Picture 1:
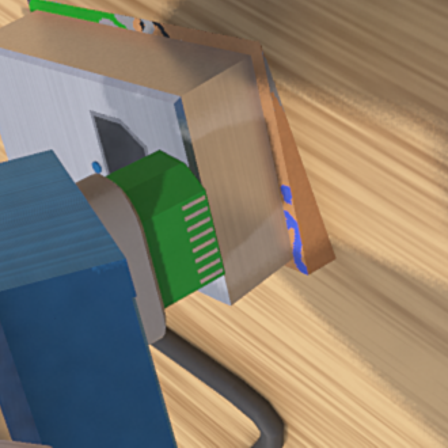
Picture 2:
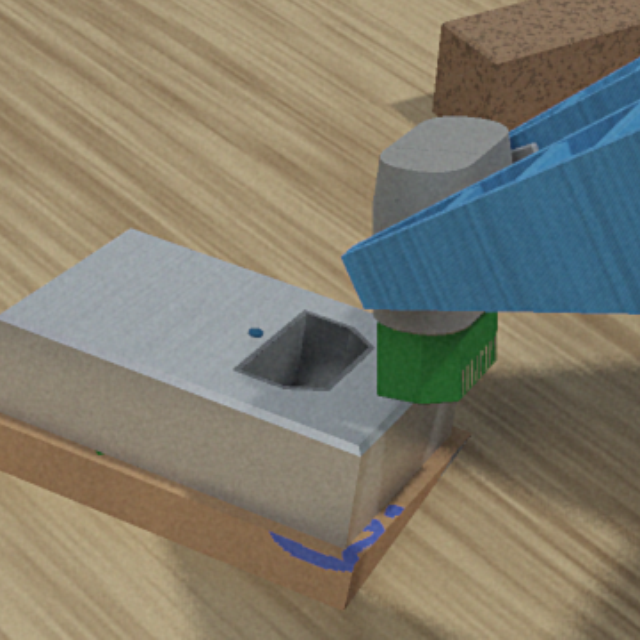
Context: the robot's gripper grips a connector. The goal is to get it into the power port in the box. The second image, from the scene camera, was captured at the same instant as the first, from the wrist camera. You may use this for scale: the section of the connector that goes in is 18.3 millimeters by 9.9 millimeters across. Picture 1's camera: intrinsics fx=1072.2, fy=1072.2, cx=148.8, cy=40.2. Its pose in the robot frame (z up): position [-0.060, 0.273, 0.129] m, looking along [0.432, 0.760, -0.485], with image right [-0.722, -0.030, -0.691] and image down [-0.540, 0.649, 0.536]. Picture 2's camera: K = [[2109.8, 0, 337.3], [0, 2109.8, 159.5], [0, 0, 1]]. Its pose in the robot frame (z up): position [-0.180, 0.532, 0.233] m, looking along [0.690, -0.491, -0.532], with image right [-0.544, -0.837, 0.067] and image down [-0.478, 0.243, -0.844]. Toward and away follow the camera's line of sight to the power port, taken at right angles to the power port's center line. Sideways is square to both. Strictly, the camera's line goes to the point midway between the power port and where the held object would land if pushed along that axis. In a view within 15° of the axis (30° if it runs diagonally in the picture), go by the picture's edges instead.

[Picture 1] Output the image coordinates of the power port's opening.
(131, 179)

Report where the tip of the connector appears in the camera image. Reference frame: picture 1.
(195, 219)

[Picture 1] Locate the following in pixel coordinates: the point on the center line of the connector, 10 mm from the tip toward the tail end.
(132, 253)

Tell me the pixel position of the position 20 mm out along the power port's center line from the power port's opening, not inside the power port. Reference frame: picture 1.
(22, 247)

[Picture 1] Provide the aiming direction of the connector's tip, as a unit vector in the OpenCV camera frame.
[0.83, -0.36, 0.42]

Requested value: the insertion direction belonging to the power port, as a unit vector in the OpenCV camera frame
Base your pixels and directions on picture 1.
[0.74, -0.40, 0.55]

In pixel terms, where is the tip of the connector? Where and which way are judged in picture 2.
(441, 374)

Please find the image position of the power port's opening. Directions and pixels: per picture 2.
(310, 354)

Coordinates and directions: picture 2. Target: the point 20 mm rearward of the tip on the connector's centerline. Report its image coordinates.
(444, 227)

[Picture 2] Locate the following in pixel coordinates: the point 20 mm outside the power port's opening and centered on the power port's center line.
(331, 216)

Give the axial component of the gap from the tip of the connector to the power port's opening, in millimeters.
3.4 mm

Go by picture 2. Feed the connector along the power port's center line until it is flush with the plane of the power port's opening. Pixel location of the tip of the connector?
(437, 397)

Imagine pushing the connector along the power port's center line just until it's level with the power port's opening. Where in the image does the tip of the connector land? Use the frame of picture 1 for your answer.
(213, 207)

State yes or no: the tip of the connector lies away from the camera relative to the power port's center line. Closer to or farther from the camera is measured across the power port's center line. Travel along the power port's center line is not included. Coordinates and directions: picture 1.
No

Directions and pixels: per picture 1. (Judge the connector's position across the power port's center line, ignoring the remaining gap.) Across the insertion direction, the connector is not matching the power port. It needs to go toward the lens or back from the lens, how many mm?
Back from the lens, 15.2 mm.

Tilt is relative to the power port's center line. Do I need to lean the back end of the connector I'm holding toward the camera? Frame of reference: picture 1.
Yes.

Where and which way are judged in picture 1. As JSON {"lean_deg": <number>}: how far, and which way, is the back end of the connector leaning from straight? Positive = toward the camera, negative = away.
{"lean_deg": -7}

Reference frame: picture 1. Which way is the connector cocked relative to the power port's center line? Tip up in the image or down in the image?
Down

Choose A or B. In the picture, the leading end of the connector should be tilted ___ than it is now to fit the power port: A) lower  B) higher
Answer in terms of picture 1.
B

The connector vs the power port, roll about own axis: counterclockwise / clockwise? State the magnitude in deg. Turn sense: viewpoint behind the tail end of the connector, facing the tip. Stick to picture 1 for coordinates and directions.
Counterclockwise, 1°

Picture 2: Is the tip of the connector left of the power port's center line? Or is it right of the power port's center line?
Right
